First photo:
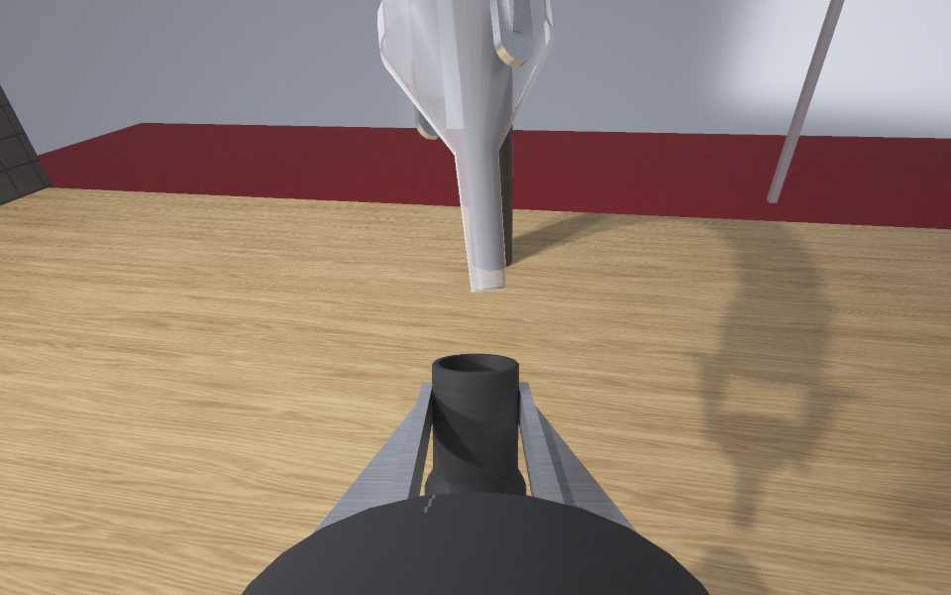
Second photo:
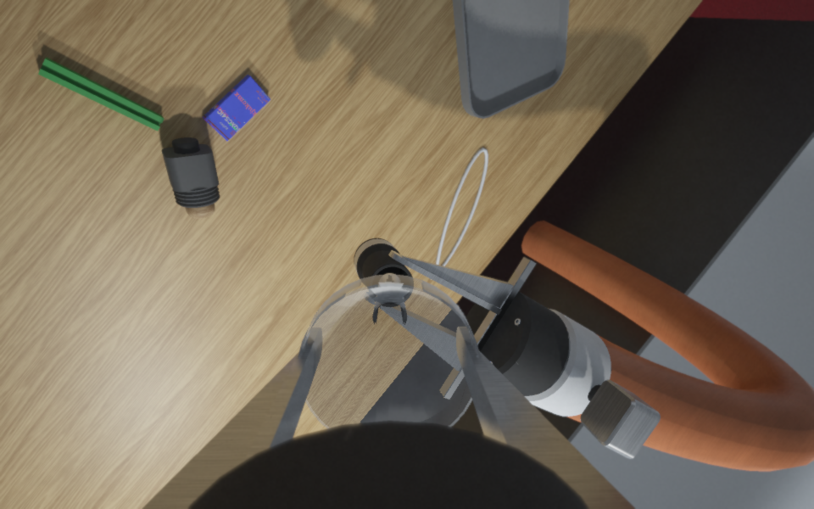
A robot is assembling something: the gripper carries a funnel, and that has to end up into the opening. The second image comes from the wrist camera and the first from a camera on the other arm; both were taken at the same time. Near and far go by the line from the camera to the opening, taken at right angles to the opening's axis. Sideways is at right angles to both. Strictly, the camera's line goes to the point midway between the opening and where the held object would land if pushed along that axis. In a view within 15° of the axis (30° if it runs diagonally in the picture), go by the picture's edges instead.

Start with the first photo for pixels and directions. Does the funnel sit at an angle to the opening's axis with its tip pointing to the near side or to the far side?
Near side

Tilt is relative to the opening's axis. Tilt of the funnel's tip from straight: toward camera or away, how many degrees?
Toward, 9°

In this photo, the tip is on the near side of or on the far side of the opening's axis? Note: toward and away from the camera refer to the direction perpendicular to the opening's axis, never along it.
Far side

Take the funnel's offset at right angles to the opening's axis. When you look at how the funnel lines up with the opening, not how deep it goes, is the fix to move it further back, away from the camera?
No

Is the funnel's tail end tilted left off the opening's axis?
Yes

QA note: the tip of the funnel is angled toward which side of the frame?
Right

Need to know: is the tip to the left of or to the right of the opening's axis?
Right

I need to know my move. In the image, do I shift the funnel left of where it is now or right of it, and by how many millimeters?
Left of it, 4.4 mm
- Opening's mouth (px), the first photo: x=475, y=362
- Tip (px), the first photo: x=489, y=291
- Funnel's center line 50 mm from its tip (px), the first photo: x=475, y=139
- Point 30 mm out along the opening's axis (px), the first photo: x=475, y=265
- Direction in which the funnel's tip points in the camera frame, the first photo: [0.09, 0.99, -0.06]
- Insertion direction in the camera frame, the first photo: [0.00, 1.00, 0.10]
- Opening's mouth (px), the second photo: x=391, y=285
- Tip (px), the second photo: x=389, y=283
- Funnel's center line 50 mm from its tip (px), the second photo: x=389, y=321
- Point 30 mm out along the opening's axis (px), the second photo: x=402, y=303
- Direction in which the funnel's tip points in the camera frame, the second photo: [-0.04, -0.23, 0.97]
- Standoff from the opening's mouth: 21.4 mm
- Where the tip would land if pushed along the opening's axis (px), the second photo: x=383, y=272
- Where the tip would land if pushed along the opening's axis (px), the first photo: x=489, y=356

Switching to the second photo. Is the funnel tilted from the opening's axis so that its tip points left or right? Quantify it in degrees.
Right, 9 deg

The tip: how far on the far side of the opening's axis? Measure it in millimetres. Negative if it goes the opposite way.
-9.5

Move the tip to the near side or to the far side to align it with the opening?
Far side
